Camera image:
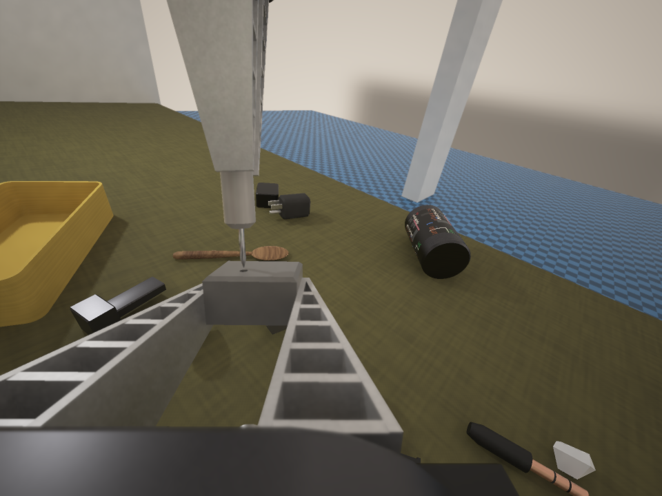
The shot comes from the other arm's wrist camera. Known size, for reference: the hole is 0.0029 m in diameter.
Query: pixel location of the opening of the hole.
(243, 270)

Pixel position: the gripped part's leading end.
(243, 267)

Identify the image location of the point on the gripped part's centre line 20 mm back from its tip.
(239, 214)

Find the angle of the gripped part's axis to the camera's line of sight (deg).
74 degrees

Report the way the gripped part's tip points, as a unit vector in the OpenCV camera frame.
[0.00, 0.98, 0.21]

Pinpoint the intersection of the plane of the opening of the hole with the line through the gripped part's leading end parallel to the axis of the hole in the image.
(243, 268)

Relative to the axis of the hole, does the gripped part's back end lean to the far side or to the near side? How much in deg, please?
far side, 1 degree

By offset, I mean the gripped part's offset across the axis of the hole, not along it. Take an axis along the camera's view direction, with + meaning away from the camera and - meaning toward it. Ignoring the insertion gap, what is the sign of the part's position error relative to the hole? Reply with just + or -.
+

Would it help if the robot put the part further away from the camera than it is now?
No
